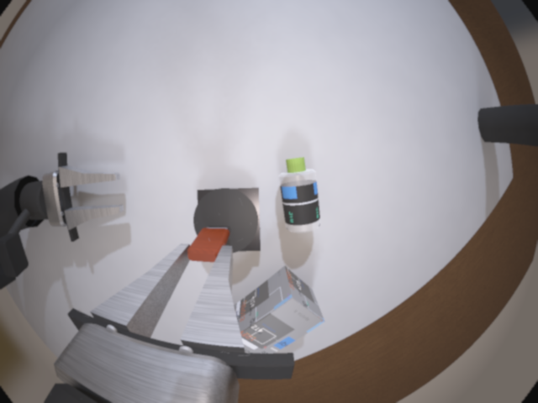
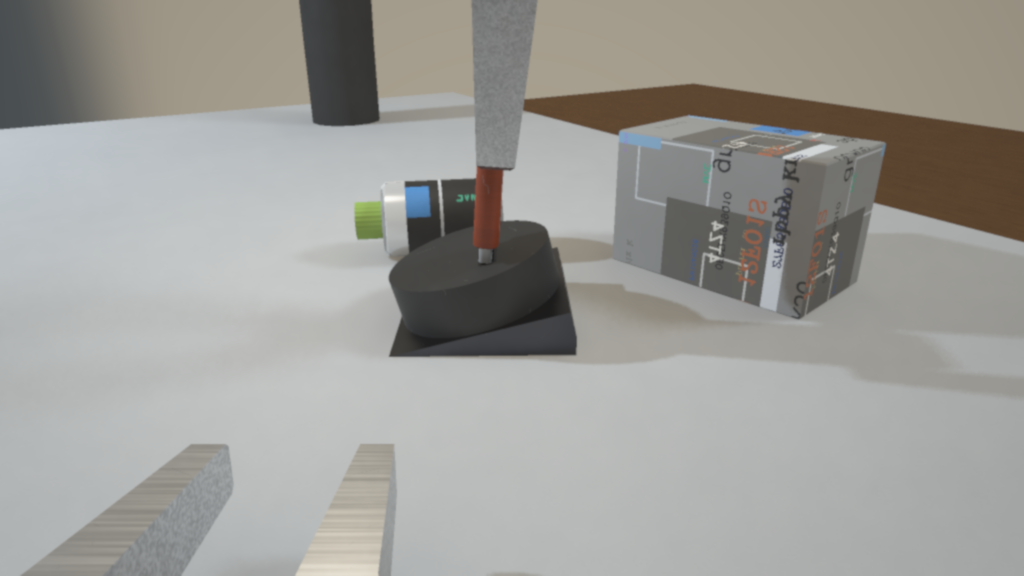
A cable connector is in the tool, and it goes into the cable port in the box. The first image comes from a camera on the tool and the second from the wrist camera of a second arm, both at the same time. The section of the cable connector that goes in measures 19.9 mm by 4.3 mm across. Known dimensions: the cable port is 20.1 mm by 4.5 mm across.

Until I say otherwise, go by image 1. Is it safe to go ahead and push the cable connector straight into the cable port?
Not yet. Tilt the cable connector's rear end 19 degrees toward the top of the picture, pivoting on its tip. Shift the cable connector 1.4 mm to the right. Then slide it straight in.

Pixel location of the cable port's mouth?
(218, 229)

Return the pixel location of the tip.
(216, 229)

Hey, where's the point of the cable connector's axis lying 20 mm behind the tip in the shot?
(211, 239)

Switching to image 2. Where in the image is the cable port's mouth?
(487, 253)

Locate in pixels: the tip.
(486, 252)

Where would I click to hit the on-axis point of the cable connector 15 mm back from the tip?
(488, 211)

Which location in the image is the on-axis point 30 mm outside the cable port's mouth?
(463, 172)

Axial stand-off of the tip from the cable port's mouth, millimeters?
1.0 mm

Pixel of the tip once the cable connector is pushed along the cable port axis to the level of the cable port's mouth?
(487, 255)

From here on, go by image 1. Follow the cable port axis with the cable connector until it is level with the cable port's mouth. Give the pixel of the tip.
(217, 229)
